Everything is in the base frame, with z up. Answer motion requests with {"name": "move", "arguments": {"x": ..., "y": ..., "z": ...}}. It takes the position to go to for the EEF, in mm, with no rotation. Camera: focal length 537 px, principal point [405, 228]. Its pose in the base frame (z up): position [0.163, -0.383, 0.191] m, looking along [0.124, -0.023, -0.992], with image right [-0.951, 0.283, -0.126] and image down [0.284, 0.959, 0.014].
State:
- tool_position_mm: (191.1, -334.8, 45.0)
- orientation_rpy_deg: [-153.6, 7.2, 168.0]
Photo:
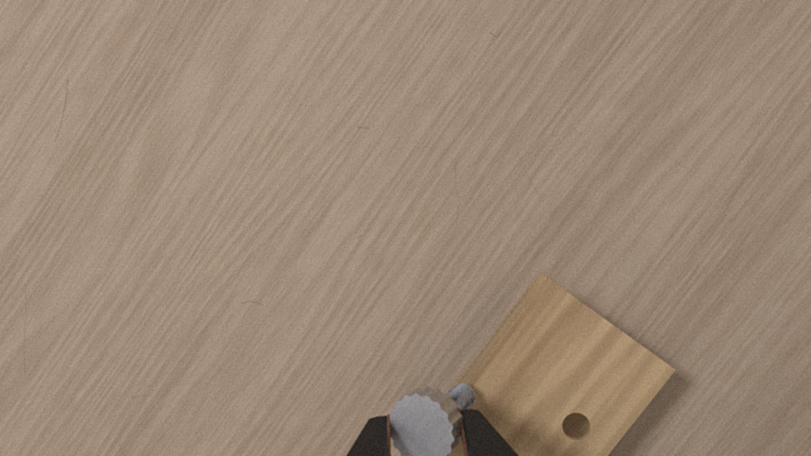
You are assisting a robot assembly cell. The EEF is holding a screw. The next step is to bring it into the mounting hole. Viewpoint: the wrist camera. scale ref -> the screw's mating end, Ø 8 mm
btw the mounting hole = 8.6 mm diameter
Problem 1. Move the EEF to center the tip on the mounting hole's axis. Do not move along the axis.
{"name": "move", "arguments": {"x": 160.4, "y": -316.0, "z": 45.0}}
